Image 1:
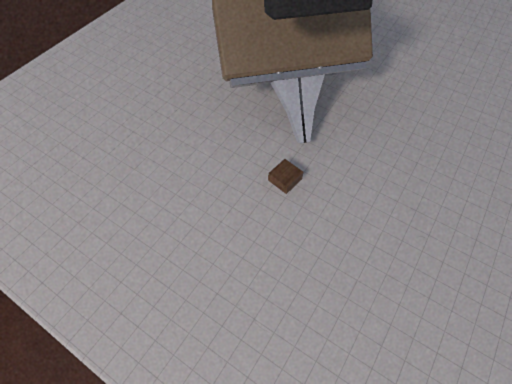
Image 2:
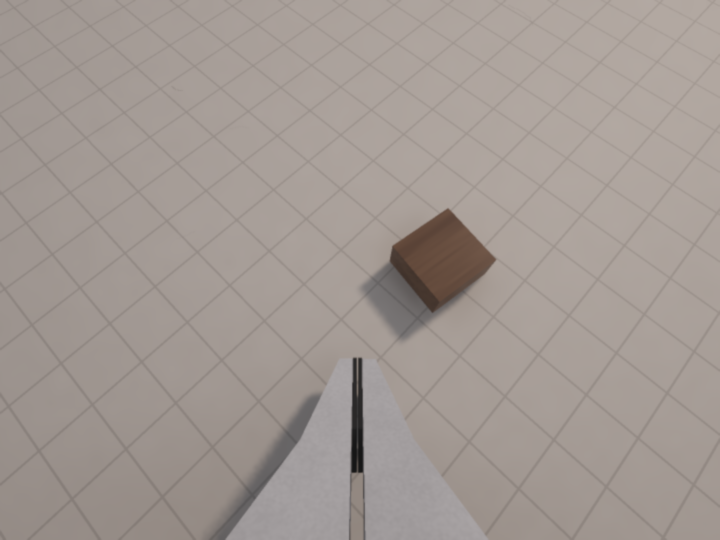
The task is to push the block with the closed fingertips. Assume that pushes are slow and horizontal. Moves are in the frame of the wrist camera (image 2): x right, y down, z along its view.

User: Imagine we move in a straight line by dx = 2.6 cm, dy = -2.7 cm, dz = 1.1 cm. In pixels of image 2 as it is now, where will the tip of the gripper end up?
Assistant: [448, 270]

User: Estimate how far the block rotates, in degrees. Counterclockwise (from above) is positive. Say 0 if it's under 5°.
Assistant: 36

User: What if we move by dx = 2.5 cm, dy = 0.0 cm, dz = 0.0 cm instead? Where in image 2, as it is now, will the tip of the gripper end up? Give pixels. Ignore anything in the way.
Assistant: [455, 377]

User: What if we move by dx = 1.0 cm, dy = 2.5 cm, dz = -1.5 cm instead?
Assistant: [400, 508]
